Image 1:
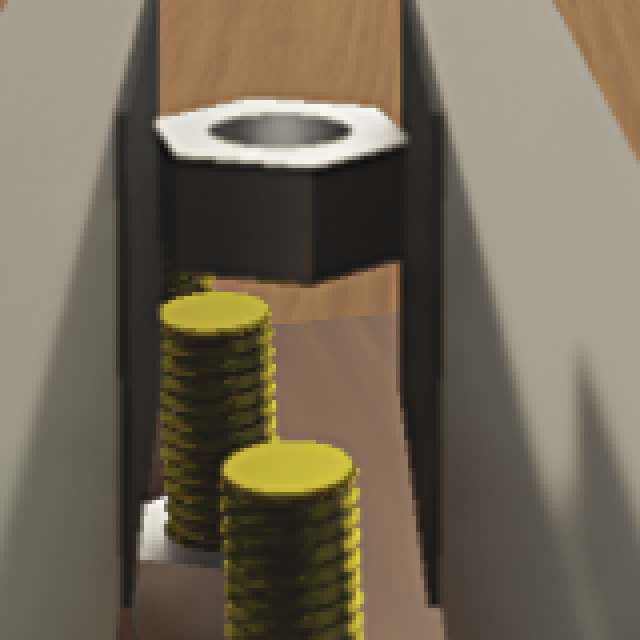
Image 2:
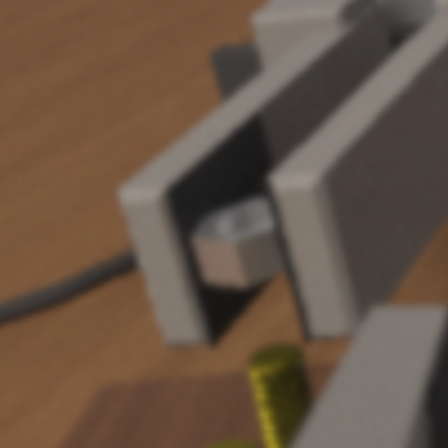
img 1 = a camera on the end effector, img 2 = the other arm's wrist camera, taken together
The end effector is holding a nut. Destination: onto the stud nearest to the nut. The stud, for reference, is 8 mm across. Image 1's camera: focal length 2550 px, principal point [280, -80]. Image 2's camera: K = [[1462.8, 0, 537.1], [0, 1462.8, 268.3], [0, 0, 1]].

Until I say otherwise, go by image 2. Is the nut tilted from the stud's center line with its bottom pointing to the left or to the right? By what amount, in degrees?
Right, 3°
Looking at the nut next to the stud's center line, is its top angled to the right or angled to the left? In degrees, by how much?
Left, 3°
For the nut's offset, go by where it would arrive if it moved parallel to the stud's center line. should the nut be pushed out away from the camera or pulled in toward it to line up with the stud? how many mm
pulled in toward the camera, 0.9 mm
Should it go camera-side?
Yes.
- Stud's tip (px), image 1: [287, 466]
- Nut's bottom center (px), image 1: [280, 249]
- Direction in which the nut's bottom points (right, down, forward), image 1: [0.00, 0.99, 0.17]
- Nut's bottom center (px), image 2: [257, 265]
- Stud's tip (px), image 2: [274, 354]
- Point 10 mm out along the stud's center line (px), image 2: [260, 289]
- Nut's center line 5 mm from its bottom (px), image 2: [248, 232]
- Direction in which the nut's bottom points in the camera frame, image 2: [0.17, 0.90, 0.40]
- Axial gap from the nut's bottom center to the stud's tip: 13.2 mm
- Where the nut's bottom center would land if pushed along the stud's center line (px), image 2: [277, 351]
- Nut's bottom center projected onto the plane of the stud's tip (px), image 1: [289, 472]
